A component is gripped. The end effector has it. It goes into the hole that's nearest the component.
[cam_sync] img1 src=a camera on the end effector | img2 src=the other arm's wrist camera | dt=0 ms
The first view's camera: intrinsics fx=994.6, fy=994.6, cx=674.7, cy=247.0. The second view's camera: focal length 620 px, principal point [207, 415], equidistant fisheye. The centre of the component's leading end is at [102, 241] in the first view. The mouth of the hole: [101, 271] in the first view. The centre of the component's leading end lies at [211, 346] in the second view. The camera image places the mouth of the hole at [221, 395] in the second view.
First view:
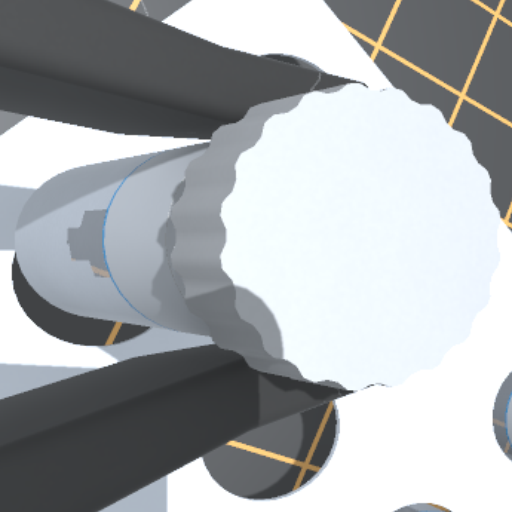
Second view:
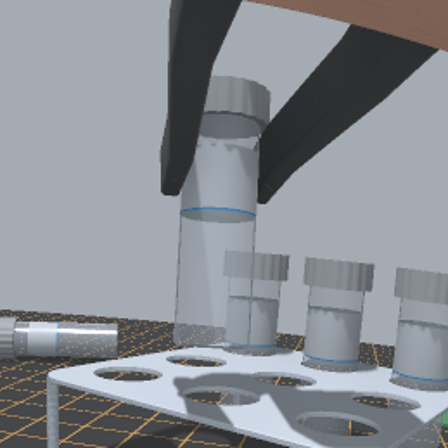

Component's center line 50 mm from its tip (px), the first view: [208, 239]
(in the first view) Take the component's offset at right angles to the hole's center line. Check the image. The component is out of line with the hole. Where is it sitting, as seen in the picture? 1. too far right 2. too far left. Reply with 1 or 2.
2
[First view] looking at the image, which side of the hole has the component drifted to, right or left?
left
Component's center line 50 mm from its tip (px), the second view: [218, 214]
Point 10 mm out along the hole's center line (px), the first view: [110, 272]
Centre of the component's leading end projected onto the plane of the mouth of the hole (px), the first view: [86, 242]
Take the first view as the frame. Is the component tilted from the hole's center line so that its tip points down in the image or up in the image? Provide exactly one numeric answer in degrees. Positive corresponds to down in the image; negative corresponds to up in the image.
0
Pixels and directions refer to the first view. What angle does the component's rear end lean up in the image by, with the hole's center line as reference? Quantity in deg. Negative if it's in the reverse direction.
0
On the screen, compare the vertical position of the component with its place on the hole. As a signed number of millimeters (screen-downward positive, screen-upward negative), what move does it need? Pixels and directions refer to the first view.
+5.9 mm
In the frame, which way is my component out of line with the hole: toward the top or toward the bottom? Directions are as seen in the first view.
top
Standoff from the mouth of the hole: 0.0193 m
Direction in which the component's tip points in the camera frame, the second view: [-0.05, 0.99, 0.14]
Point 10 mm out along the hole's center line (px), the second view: [223, 370]
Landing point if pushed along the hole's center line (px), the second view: [208, 396]
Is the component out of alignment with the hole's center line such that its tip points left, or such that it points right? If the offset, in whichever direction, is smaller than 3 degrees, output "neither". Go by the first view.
Left
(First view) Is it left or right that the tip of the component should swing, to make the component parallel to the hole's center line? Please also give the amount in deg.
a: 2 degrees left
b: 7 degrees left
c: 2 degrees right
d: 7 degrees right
d
